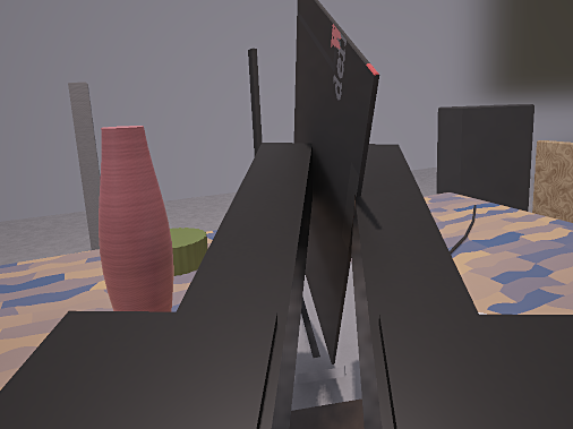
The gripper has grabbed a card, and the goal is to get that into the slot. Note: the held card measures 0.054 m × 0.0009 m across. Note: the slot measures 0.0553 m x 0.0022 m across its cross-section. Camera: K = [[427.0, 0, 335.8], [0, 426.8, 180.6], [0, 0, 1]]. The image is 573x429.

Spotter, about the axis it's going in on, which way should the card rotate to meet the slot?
Clockwise

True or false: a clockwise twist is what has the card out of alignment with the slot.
False

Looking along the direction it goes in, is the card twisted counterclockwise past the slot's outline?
Yes.

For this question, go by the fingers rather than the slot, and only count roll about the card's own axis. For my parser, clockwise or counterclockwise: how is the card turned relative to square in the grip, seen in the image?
counterclockwise

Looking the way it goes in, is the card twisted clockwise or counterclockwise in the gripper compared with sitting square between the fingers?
It's twisted counterclockwise in the gripper.

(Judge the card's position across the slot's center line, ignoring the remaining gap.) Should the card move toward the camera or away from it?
away

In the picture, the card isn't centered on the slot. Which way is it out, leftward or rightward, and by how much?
Rightward, 2 mm

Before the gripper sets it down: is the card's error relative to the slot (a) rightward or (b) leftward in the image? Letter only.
a

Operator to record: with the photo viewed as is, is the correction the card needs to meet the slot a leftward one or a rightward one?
Leftward

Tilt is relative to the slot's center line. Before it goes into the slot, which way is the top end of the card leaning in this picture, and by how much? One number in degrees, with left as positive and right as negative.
-3.7°

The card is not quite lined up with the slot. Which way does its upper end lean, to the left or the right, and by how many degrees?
To the right, 3.7°

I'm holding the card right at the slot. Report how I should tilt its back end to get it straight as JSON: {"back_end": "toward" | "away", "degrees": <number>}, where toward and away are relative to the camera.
{"back_end": "away", "degrees": 28.1}

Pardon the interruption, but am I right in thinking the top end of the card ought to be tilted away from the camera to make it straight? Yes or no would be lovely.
Yes
